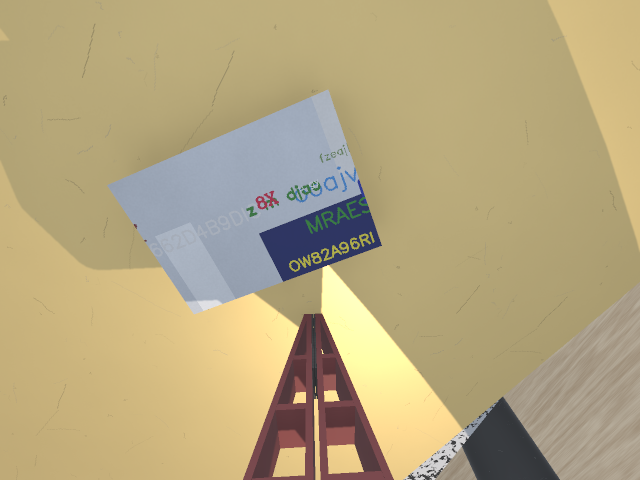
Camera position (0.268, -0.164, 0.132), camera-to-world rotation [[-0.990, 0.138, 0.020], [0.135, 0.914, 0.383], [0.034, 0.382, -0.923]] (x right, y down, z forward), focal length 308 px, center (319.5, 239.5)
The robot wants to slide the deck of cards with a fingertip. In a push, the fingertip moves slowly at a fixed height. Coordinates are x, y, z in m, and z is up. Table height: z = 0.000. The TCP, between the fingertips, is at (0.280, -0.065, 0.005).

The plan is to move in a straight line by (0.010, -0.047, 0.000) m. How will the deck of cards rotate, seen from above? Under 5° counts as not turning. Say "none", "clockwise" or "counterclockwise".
none

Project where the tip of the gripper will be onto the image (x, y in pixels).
(277, 244)

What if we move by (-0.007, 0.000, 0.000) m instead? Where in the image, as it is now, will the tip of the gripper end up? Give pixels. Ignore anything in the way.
(327, 325)

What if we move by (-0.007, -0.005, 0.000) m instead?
(326, 317)

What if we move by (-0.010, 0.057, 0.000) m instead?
(345, 404)

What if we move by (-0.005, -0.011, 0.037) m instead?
(324, 366)
